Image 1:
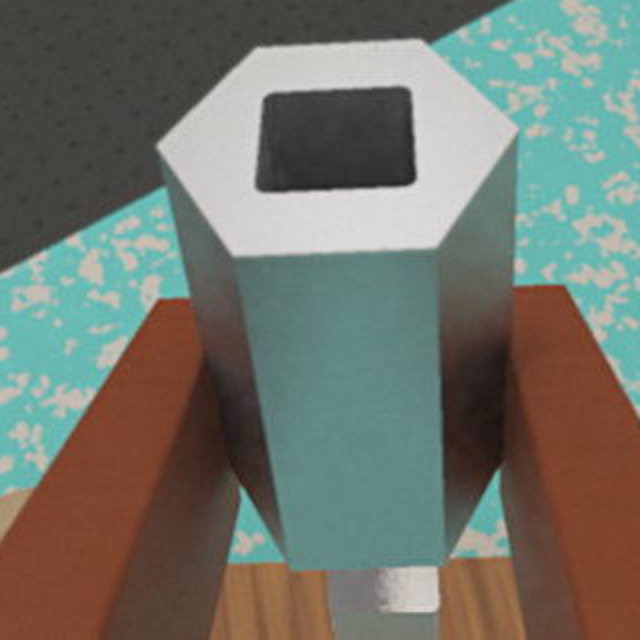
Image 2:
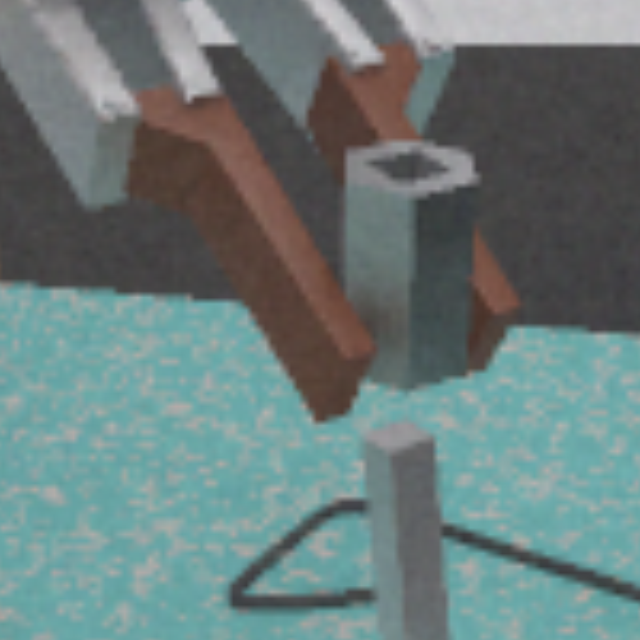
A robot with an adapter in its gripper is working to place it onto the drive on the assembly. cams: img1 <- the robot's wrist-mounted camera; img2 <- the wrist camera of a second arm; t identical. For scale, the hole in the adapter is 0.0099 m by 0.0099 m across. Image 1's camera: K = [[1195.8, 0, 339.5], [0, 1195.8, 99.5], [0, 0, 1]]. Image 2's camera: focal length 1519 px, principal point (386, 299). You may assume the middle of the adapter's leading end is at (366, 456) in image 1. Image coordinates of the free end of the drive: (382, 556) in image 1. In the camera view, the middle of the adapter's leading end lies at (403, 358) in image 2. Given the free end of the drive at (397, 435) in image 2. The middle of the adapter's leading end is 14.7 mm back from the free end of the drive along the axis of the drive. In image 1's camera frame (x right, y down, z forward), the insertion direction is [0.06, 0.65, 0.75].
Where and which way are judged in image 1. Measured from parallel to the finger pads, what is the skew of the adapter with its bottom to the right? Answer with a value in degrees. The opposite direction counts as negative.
0
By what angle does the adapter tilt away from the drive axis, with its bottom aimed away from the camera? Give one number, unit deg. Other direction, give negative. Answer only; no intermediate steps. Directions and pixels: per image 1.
-10
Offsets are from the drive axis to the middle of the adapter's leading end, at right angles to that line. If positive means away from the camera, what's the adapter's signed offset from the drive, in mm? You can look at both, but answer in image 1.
+2.8 mm
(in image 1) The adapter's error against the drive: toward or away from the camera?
Away
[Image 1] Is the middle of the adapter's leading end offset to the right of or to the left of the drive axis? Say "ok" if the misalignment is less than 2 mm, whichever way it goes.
ok
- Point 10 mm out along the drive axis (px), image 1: (377, 512)
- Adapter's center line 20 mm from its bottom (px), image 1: (350, 286)
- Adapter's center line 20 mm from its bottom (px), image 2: (406, 247)
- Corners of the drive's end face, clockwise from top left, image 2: (359, 434), (406, 419), (436, 436), (389, 452)
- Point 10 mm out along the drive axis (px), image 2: (393, 380)
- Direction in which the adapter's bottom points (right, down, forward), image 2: [-0.02, 0.89, 0.46]
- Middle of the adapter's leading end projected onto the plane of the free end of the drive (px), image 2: (409, 439)
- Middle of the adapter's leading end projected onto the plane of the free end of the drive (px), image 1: (374, 526)
